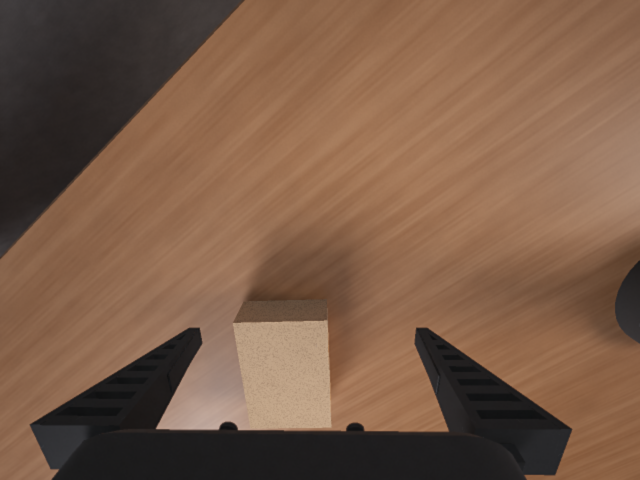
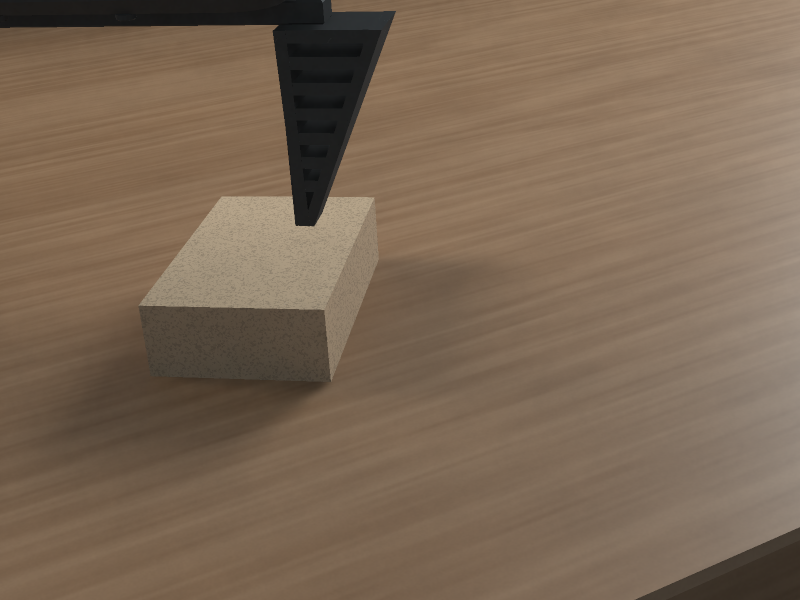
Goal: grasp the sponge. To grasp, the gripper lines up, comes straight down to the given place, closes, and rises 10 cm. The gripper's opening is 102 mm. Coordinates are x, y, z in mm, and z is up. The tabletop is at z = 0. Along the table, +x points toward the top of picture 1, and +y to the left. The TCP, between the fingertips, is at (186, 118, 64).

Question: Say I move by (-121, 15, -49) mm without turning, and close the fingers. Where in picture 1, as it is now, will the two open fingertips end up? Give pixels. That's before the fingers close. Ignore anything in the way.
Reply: (228, 425) and (359, 426)

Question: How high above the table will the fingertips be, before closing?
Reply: 15 mm

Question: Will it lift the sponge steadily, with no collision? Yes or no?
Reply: No
